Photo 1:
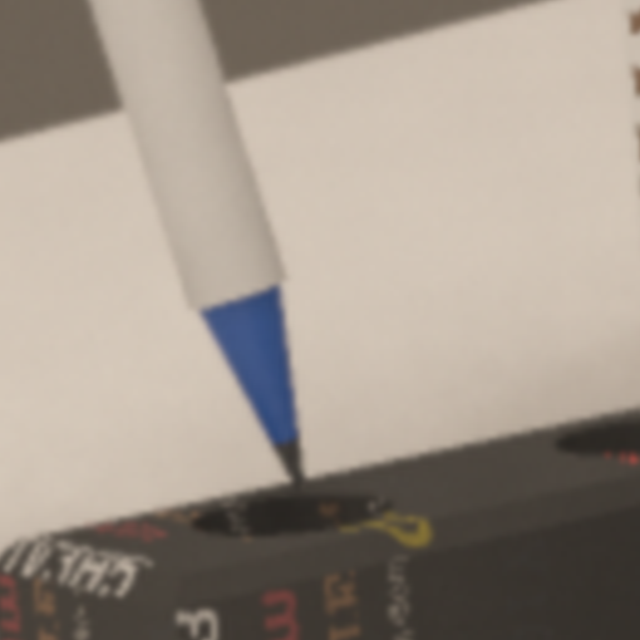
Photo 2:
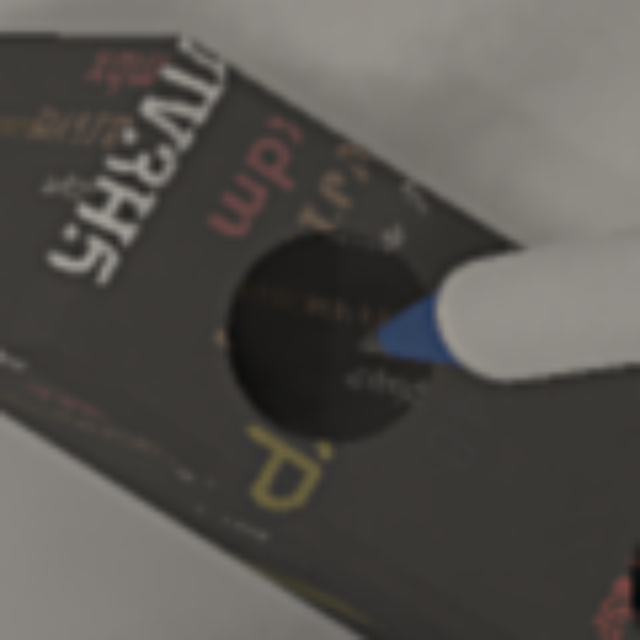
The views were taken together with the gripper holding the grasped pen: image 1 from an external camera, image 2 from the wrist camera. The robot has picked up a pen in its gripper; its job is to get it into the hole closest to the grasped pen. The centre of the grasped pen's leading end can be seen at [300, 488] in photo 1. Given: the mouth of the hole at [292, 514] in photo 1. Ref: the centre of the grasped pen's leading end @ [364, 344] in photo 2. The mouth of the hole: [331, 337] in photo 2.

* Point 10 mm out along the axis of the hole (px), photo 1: [279, 375]
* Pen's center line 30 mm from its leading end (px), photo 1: [171, 84]
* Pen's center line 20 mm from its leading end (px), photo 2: [556, 308]
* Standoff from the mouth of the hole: 1.6 mm
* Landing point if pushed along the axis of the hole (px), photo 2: [350, 341]
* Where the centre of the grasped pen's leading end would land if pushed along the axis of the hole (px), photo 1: [302, 510]
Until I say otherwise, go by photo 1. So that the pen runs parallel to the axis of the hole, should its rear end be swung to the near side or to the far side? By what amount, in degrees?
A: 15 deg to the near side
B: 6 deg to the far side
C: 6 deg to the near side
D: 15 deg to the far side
C
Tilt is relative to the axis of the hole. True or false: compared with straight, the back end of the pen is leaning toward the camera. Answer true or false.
false
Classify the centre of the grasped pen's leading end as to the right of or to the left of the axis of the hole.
Right
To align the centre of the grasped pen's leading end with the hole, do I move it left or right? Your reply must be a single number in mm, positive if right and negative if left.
-0.8
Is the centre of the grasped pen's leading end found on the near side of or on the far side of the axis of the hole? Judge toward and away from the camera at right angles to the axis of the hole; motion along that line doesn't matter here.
Far side
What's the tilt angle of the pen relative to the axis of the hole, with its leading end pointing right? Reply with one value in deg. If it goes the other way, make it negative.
12
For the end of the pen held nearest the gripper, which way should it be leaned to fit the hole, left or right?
right
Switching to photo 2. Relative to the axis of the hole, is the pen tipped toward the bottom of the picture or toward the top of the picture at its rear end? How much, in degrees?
Up, 13 deg
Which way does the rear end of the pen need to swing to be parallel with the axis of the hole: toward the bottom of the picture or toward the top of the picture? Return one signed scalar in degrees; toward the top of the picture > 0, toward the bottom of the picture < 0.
-13
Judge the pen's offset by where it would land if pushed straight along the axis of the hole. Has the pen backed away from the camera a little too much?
Yes
